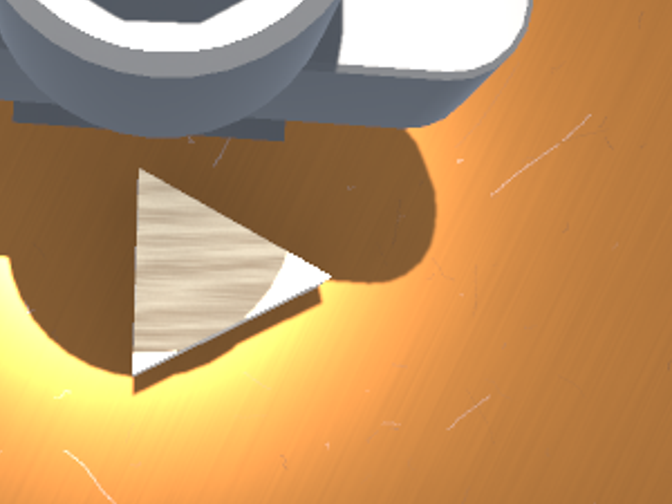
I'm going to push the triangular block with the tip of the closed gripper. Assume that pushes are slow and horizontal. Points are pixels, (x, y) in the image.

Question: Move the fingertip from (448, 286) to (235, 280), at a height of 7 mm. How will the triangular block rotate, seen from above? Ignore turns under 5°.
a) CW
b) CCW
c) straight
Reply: c
